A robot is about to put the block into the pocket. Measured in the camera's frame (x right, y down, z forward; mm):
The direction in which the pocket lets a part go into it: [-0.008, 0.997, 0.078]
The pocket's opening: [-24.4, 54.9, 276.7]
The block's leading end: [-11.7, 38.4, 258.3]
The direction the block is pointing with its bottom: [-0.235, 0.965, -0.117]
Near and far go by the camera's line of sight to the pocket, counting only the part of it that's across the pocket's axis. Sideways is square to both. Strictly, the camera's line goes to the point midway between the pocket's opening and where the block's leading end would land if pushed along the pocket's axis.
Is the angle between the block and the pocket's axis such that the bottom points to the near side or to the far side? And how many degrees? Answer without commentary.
10 degrees to the near side

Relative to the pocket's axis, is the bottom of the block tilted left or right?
Left

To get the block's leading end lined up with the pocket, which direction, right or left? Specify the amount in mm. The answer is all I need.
11.3 mm left

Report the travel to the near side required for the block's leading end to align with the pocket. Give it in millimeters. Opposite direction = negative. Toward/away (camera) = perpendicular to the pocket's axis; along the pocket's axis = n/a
-17.9
